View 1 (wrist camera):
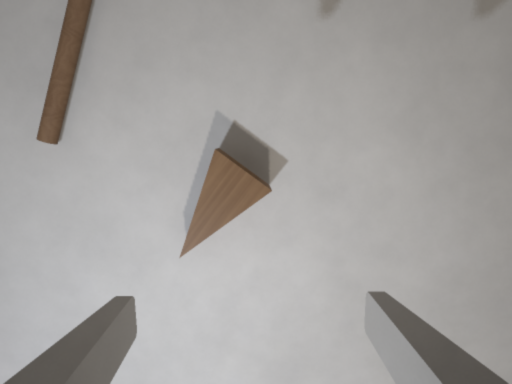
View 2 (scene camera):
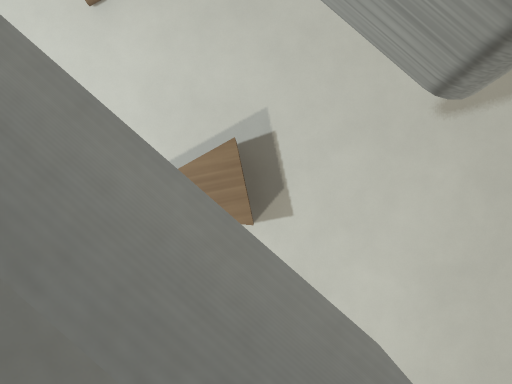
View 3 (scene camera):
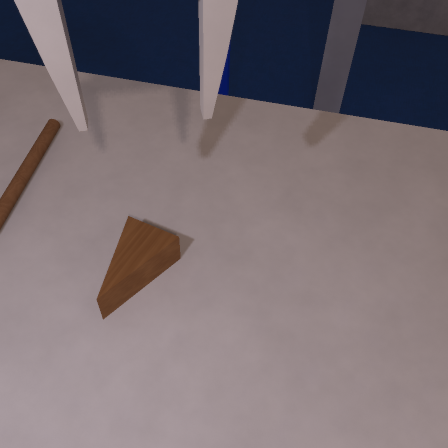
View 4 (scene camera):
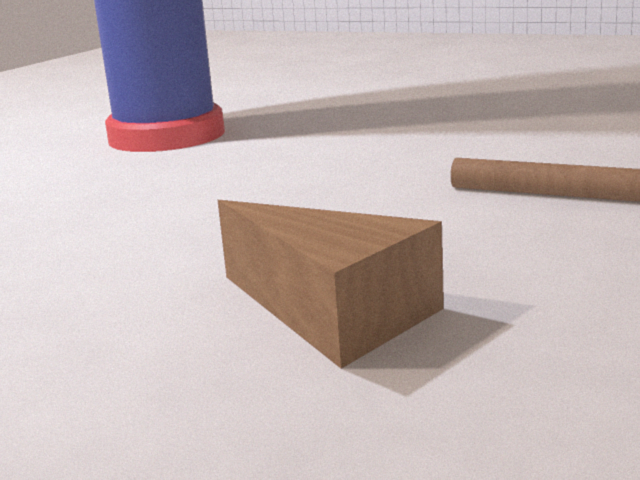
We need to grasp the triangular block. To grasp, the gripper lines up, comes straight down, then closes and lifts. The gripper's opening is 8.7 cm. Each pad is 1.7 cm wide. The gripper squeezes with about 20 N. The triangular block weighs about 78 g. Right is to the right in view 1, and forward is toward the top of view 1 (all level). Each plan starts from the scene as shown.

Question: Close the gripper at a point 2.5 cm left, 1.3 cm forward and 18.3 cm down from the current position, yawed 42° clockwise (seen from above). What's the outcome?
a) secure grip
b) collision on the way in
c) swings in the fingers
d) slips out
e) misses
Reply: a

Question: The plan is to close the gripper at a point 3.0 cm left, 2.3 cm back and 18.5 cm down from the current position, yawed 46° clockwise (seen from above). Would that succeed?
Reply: Yes.

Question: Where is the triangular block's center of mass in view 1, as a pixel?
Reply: (223, 196)

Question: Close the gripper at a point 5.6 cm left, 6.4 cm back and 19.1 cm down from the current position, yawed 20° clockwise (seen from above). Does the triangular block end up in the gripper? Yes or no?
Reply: No

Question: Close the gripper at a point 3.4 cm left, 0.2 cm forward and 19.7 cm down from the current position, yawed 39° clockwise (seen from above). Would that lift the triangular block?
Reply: Yes.

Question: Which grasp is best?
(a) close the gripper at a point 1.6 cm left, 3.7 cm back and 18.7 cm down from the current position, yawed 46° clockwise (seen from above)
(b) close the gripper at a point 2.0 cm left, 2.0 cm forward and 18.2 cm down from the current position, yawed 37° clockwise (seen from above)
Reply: (b)

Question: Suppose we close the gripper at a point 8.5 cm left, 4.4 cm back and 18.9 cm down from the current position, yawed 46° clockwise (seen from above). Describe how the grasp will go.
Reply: The fingers miss it, and close on air.

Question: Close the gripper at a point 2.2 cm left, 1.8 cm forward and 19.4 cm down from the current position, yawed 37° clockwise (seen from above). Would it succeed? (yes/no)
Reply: yes

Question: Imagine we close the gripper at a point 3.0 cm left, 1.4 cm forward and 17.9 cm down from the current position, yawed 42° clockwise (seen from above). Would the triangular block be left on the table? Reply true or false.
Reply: false
